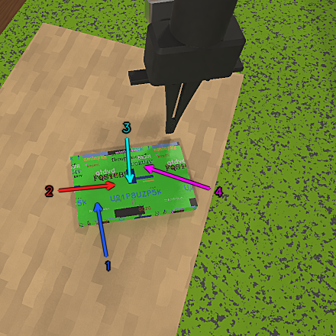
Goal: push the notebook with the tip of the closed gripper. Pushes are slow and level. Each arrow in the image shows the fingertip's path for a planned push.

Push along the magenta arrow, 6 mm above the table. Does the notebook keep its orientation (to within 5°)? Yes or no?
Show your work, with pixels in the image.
The push goes from (208, 188) to (145, 167).
In the image, it goes mostly left.
The center of mass is at (131, 182).
The push's line passes above the center of mass.
Pushing left, above the center of mass, turns it counterclockwise.
Answer: No
